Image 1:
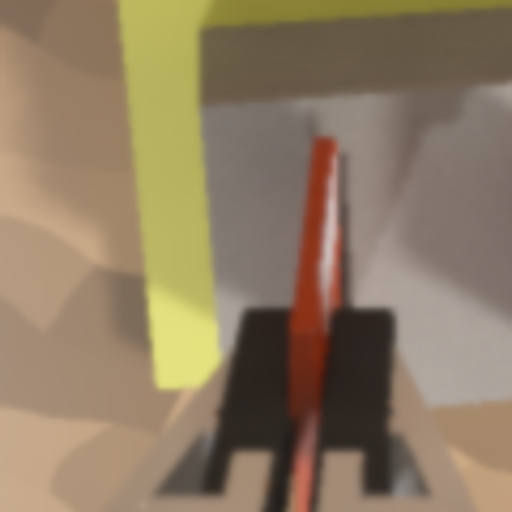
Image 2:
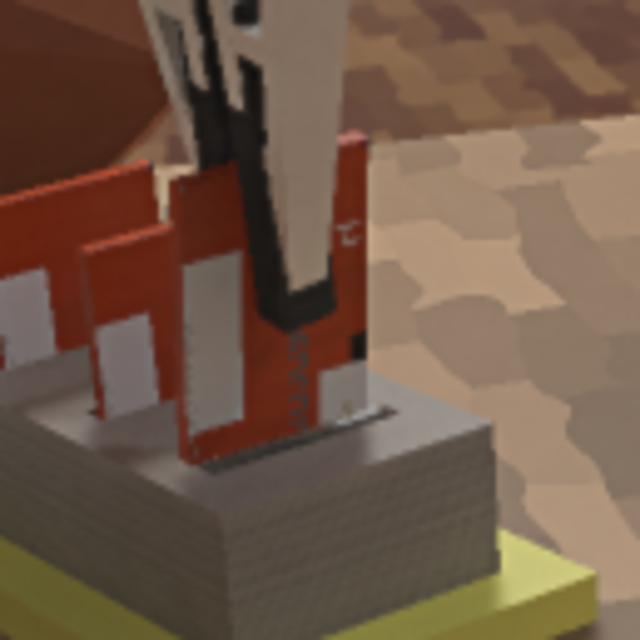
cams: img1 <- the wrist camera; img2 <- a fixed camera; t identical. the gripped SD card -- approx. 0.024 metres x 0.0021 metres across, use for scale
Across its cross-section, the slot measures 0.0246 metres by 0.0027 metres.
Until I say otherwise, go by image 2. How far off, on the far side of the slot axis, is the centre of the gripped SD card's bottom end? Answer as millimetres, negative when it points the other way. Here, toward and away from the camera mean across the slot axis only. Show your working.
Image 2: leading end at (274, 435), slot at (299, 438)
Image 1: leading end at (328, 241), slot at (331, 264)
Let g be the gap along the axis, d the offset away from image 2's camera, and s the offset to the right in image 2
s ≈ -2.8 mm
In image 2 it looks 0.5 mm out along the axis: 0.93 g + 0.36 d = 0.5
In image 1 it looks -0.1 mm across the axis (right is positive): 0.79 d - 0.61 s = -0.1
Solving: g = 1.4 mm, d = -2.3 mm
Answer: -2.3
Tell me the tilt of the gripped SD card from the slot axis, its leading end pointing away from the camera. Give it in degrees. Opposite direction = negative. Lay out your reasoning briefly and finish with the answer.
Leading end at (274, 435)
10 mm back along its center line: (272, 352)
If it were straight, that would be at (266, 349)
The difference has a component of 3.2 px towards the camera
At about 3.14 px/mm, that's 3.2 / 3.14 = 1.0 mm
Its tail end leans asin(1.0 / 10) = 6° that way, so its leading end points away from the camera
Answer: 6
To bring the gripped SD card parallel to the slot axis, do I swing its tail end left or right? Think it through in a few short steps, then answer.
Leading end at (274, 435)
10 mm back along its center line: (272, 352)
If it were straight, that would be at (266, 349)
The difference has a component of 6.5 px right
At about 9.07 px/mm, that's 6.5 / 9.07 = 0.7 mm
Its tail end leans asin(0.7 / 10) = 4° that way, so its leading end points left
Answer: Left
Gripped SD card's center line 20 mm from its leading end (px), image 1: (316, 363)
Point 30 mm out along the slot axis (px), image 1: (357, 456)
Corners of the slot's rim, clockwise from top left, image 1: (312, 158), (340, 155), (349, 364), (323, 366)
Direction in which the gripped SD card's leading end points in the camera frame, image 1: [0.00, -0.41, 0.91]
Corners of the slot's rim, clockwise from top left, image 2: (202, 465), (379, 407), (393, 413), (216, 472)
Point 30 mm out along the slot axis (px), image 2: (276, 171)
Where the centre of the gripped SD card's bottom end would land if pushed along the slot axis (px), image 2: (275, 448)
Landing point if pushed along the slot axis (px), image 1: (326, 234)
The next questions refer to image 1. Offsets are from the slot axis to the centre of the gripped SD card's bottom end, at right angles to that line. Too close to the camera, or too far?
Too close.
